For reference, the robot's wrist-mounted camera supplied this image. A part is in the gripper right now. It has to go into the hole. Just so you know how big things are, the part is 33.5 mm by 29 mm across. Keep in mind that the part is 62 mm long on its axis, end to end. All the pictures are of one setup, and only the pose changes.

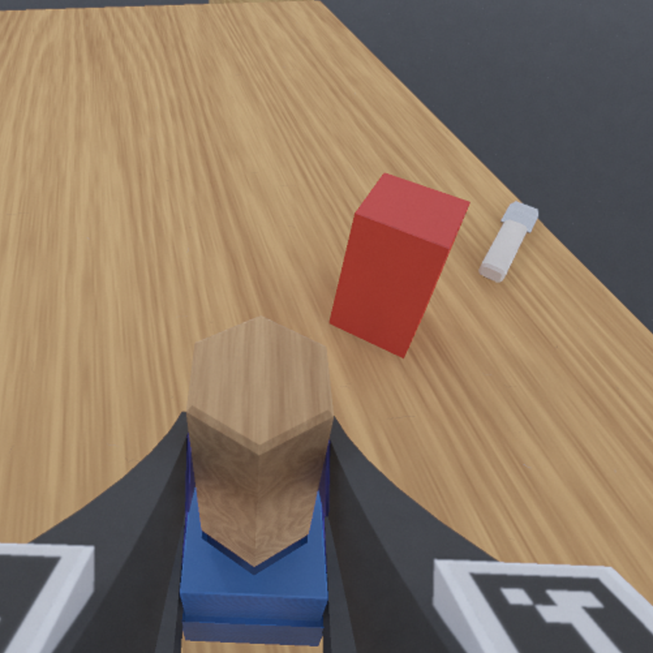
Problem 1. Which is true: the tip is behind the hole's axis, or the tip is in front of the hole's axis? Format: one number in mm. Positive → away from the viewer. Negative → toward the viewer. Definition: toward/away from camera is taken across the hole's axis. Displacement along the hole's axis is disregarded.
0.1
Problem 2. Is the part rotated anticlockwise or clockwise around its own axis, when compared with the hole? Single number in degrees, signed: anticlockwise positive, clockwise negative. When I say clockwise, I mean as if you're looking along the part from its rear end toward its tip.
0
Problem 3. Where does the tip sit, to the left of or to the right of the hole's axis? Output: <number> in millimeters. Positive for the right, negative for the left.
0.0
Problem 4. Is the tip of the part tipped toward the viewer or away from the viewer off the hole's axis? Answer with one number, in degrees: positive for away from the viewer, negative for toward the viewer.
0

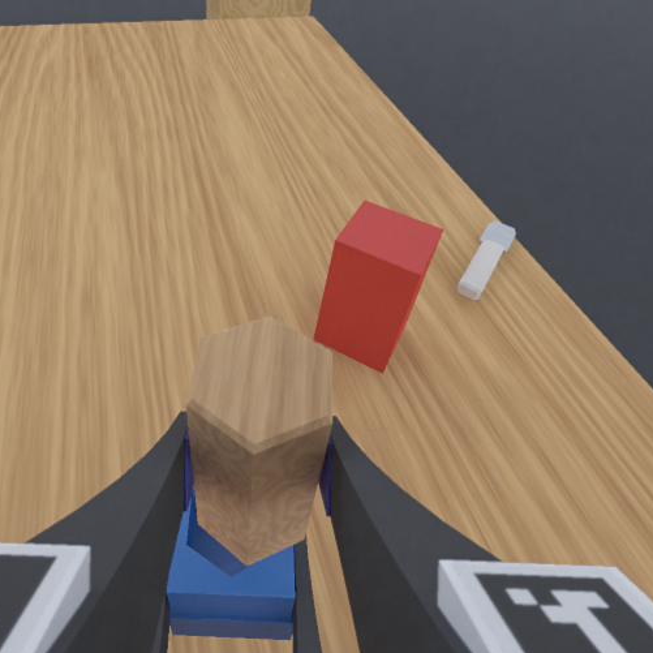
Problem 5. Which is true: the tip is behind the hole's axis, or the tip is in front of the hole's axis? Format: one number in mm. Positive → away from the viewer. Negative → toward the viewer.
-6.2
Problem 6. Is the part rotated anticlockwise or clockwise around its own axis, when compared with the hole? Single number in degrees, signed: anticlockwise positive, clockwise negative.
-5
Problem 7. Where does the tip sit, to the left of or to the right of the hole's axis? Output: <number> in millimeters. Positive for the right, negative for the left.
6.1
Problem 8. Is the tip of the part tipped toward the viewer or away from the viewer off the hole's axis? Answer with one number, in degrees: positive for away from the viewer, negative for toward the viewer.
0

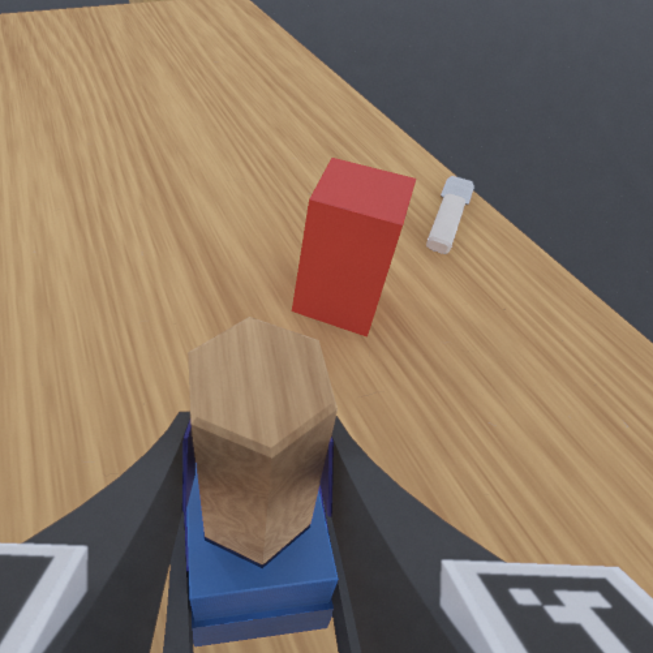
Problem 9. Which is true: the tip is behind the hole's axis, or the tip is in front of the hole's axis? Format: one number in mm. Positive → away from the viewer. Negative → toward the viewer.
0.0
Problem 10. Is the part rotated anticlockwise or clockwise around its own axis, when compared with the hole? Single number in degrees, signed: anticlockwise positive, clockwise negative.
0
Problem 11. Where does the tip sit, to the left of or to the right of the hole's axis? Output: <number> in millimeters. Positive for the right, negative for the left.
0.0
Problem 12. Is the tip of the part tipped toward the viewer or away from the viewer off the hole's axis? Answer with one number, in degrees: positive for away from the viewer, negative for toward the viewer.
0

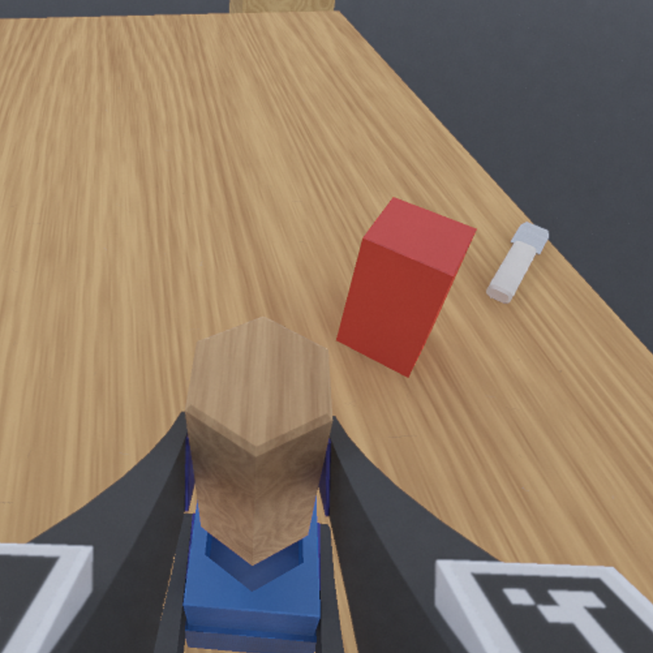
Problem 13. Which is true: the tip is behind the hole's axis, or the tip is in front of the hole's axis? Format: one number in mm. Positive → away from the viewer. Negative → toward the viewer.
0.0
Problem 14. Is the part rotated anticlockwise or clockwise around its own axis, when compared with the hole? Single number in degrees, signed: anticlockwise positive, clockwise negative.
0
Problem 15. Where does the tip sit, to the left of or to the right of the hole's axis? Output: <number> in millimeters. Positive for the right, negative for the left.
-0.2
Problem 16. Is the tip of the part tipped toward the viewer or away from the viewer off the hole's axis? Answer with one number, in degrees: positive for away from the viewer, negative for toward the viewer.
0

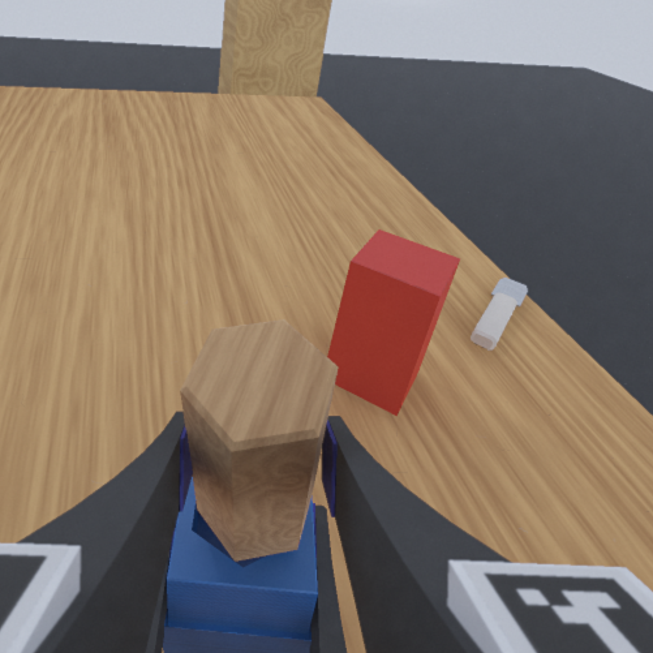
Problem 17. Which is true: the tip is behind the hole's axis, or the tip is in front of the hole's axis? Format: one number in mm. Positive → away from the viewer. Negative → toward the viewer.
-0.1
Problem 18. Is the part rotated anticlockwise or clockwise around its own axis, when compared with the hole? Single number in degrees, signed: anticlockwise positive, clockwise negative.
-17
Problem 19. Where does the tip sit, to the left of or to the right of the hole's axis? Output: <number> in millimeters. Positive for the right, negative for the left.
2.6
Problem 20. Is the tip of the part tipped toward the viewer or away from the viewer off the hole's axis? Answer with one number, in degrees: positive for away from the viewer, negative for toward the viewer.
11

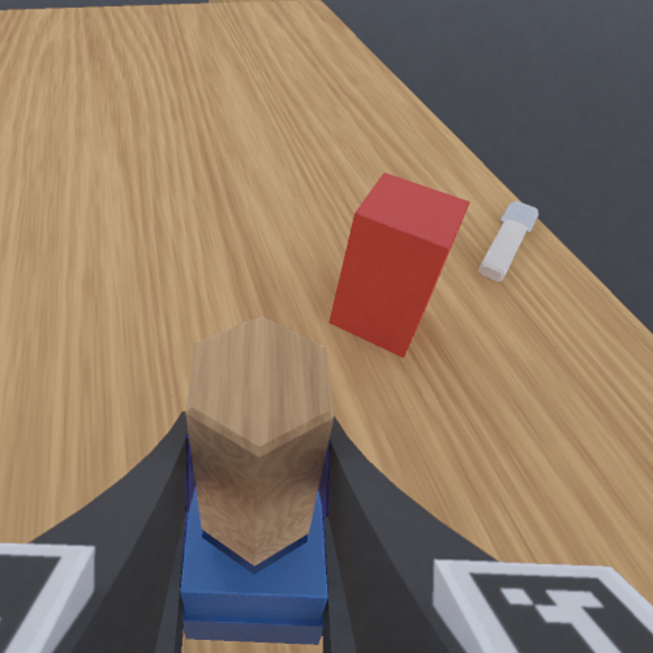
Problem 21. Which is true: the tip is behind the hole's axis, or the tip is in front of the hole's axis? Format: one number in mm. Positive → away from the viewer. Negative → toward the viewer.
0.0
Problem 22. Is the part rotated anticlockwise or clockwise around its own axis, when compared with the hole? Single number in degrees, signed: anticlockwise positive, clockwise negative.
0
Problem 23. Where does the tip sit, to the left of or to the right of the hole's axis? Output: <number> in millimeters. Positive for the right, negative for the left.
0.0
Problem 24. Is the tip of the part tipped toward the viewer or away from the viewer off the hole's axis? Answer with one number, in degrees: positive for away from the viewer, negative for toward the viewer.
0

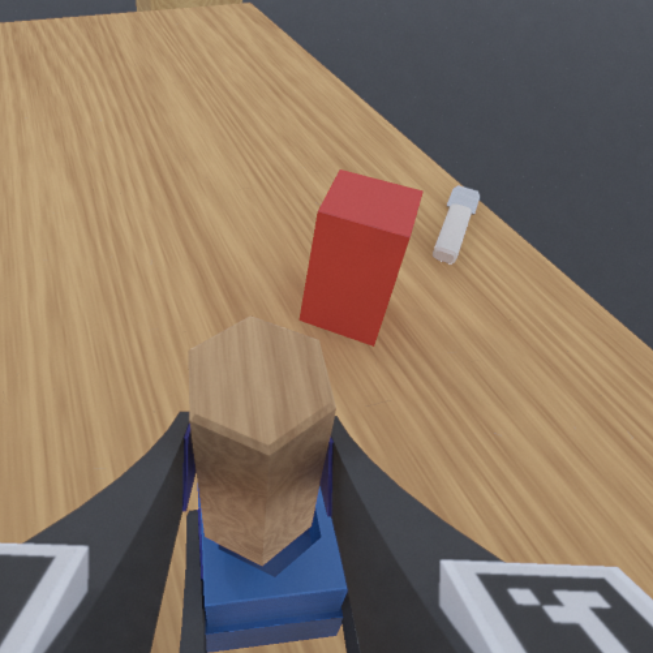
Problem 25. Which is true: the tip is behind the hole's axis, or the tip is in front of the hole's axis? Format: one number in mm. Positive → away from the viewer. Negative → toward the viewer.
-0.6
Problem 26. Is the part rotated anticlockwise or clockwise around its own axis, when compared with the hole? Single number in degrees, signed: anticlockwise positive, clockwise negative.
-1
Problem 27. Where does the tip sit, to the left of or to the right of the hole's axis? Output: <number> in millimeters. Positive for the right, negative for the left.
-3.4
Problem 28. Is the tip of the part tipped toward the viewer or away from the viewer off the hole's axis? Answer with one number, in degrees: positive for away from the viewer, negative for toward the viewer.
0

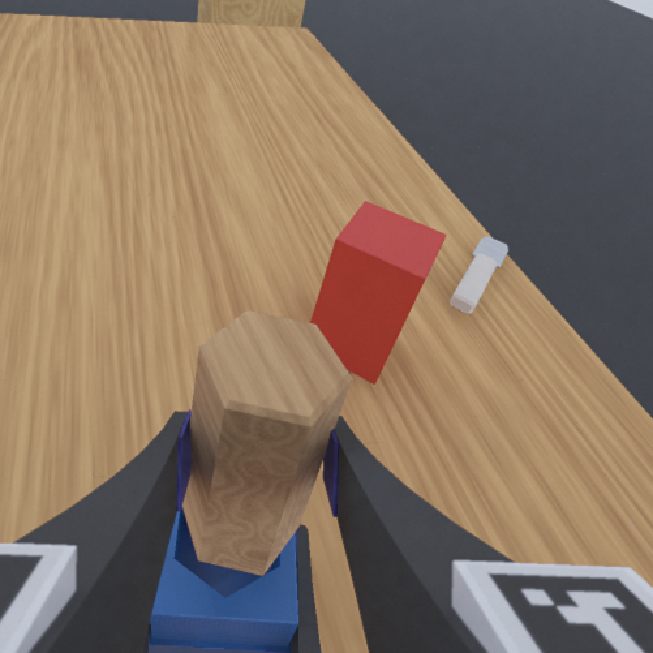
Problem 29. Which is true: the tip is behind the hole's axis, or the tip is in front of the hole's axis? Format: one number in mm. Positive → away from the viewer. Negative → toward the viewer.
0.4
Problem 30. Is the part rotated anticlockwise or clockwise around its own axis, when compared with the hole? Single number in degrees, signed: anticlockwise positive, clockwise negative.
22
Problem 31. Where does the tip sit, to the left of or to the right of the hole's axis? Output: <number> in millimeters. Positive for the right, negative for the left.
2.2
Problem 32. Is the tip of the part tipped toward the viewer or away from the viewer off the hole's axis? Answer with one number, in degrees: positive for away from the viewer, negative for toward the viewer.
-6
